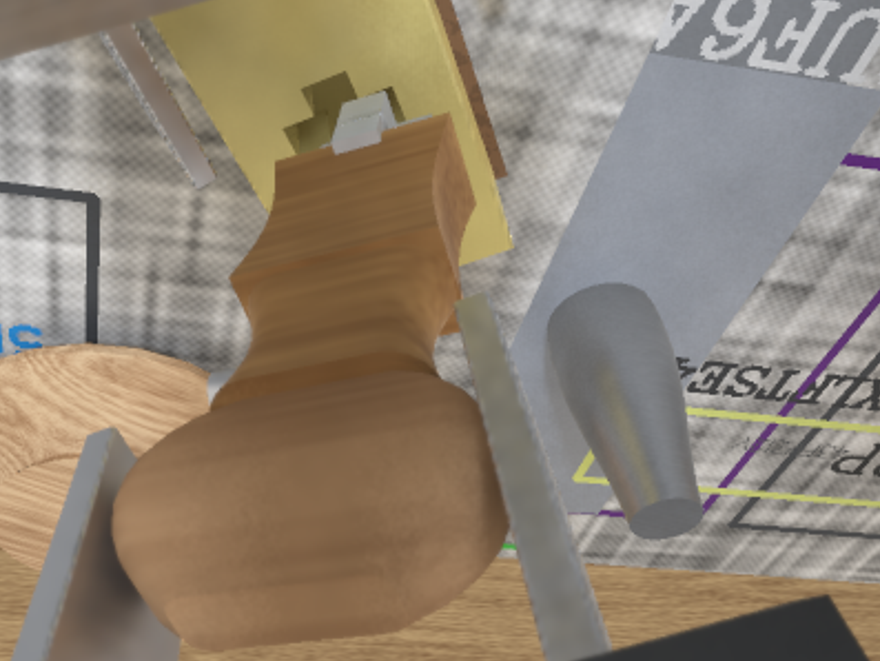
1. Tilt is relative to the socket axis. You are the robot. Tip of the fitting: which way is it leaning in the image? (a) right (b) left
a
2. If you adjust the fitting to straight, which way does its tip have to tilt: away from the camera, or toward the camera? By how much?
Toward the camera, 14 degrees
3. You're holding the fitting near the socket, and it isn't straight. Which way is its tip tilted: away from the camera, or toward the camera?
away
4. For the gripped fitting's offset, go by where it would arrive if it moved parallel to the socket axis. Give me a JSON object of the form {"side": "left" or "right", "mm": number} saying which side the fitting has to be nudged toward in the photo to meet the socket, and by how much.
{"side": "left", "mm": 5}
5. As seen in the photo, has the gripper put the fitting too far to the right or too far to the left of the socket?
It has put it too far to the right.
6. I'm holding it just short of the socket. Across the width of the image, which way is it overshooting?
To the right.
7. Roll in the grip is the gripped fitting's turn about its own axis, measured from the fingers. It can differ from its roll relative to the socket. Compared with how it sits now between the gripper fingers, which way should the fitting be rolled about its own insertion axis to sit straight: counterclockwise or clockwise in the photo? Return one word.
counterclockwise
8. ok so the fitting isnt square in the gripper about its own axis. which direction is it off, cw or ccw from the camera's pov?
cw
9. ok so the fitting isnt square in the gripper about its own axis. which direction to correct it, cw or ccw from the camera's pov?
ccw
